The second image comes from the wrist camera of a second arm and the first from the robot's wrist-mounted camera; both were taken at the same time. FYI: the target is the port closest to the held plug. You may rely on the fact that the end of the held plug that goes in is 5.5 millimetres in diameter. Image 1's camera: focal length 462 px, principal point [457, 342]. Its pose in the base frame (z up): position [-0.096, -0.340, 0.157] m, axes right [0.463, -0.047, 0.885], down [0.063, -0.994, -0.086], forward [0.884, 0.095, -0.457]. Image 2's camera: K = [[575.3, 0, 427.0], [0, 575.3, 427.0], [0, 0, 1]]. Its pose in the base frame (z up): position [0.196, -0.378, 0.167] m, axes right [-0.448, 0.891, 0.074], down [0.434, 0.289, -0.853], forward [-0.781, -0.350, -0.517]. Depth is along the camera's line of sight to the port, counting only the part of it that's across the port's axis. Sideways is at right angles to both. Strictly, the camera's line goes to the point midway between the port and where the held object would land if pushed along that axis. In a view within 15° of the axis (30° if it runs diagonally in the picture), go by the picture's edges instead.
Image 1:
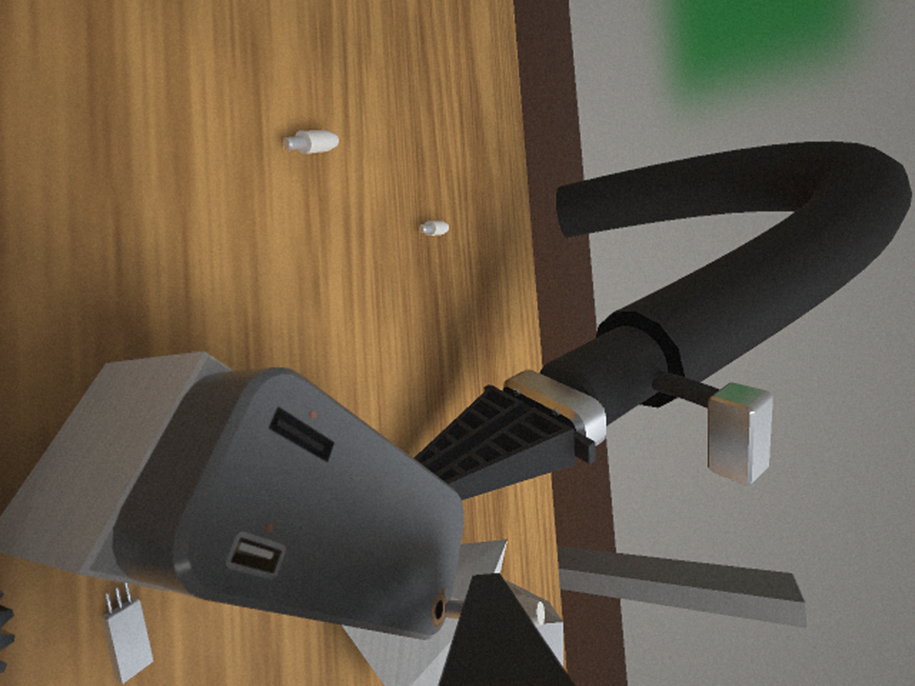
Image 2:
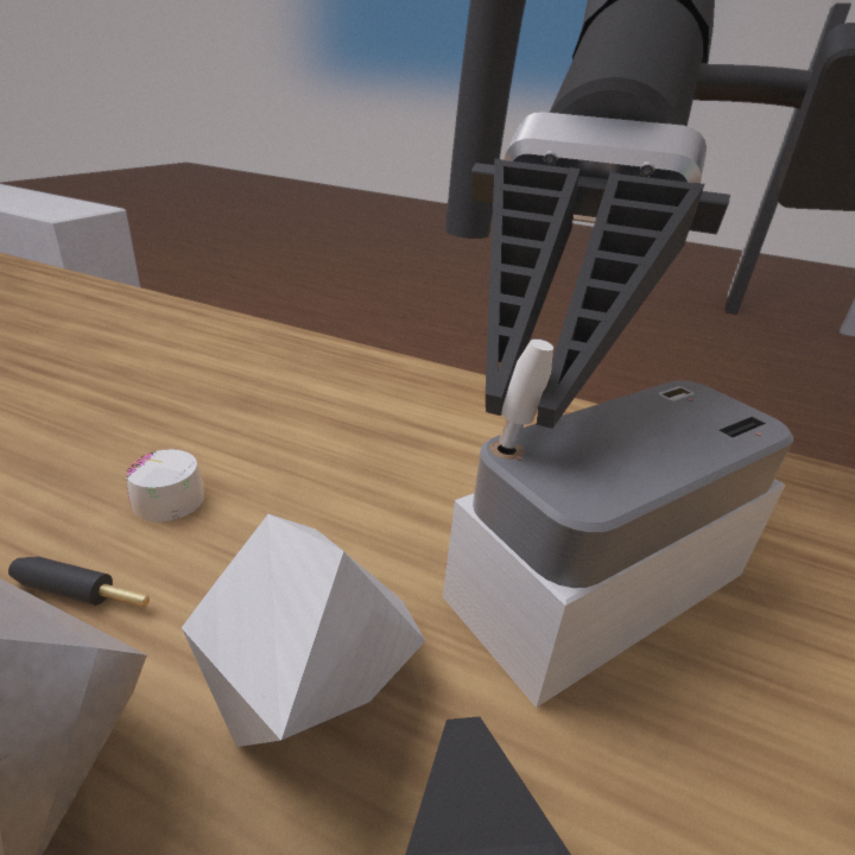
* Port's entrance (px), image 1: [439, 609]
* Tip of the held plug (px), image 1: [447, 609]
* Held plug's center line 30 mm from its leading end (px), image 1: [528, 612]
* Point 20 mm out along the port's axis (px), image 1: [492, 620]
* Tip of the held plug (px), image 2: [507, 444]
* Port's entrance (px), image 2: [506, 449]
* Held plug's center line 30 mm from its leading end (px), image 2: [537, 358]
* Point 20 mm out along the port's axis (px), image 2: [516, 392]
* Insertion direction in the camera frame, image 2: [-0.07, 0.85, 0.52]
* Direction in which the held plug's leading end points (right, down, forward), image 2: [-0.20, 0.81, 0.55]
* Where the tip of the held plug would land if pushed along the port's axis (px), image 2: [506, 451]
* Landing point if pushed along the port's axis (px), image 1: [440, 607]

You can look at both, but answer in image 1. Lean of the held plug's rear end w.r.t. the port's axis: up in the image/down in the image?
Up

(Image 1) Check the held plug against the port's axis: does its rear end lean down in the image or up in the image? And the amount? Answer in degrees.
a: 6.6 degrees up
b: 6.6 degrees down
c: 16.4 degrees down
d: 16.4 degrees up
a

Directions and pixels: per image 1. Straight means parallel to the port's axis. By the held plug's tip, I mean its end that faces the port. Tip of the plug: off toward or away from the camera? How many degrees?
Away, 4.2°

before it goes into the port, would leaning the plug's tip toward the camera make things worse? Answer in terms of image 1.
no

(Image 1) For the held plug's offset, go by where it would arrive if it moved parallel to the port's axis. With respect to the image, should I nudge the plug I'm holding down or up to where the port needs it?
down

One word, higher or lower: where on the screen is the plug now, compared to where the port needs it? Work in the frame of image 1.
higher
